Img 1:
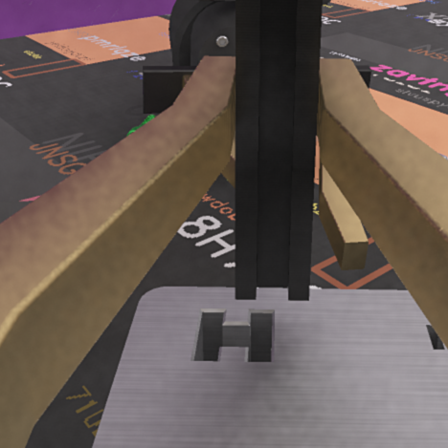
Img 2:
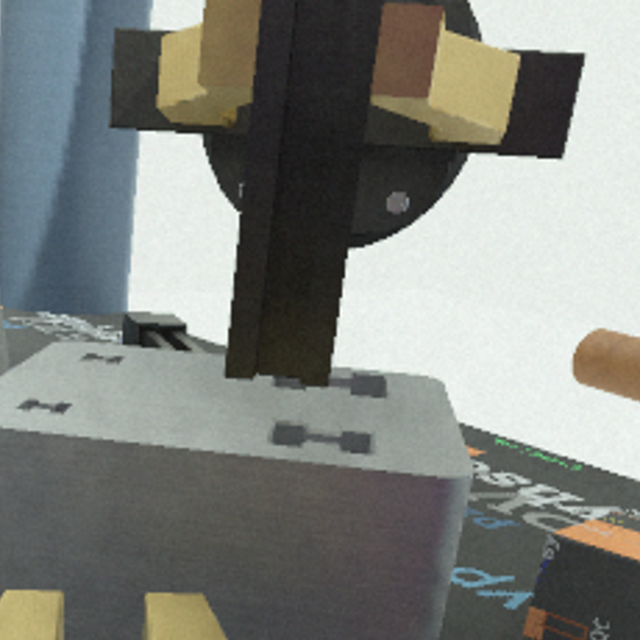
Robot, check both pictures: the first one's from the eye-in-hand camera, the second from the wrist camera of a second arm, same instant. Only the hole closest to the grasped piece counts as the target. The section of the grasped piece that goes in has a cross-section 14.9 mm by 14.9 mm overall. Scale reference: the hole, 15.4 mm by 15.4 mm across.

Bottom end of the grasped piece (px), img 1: [272, 280]
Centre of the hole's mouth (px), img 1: [235, 333]
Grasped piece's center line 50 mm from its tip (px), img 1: [277, 50]
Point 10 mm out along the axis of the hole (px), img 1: [234, 293]
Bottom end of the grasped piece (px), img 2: [279, 372]
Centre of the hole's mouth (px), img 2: [322, 436]
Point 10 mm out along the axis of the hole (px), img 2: [331, 371]
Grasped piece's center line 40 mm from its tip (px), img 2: [316, 65]
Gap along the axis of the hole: 9.9 mm
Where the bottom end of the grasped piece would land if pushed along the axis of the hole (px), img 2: [271, 438]
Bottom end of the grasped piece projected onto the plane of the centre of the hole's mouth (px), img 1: [271, 318]
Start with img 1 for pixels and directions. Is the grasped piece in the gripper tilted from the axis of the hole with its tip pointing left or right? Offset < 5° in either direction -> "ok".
ok
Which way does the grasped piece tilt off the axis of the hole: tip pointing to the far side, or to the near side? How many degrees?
Near side, 1°
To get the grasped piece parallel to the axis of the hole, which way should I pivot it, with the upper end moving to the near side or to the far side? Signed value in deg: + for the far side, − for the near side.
-1
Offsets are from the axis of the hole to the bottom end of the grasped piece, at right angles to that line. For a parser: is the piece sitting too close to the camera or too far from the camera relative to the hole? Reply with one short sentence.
It is too far from the camera.
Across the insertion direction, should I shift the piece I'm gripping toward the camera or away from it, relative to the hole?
I should shift it toward the camera.
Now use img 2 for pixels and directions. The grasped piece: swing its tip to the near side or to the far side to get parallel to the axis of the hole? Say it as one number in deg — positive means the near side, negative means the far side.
1
